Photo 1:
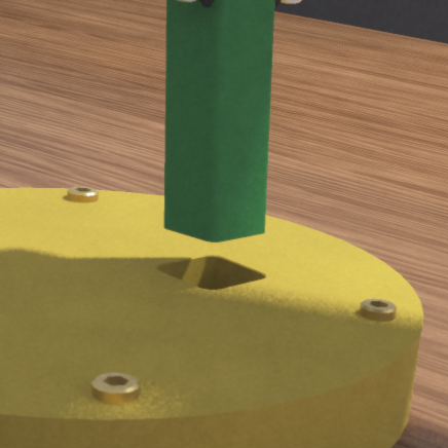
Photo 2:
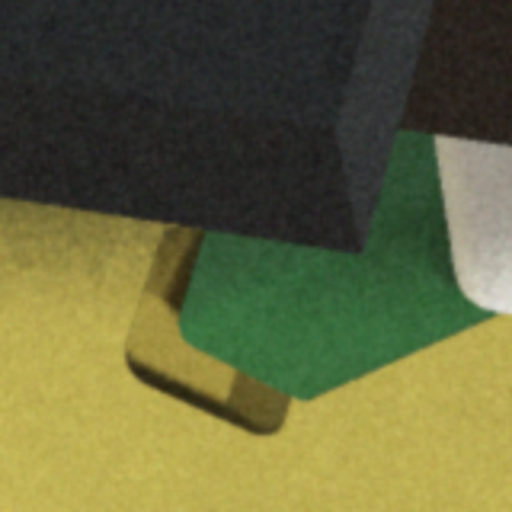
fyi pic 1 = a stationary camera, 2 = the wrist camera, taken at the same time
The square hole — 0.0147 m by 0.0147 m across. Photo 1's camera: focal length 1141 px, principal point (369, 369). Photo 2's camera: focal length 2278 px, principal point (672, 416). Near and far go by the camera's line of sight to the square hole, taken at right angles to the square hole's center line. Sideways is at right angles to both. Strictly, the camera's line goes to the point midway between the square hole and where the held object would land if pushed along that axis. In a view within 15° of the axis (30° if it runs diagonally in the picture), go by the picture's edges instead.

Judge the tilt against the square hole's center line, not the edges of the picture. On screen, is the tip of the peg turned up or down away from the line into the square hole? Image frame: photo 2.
up

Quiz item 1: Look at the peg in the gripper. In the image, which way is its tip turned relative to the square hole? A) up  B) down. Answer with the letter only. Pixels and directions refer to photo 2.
A

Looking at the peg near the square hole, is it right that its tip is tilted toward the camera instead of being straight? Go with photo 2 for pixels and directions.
Yes

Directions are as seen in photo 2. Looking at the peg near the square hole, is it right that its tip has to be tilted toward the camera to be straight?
No
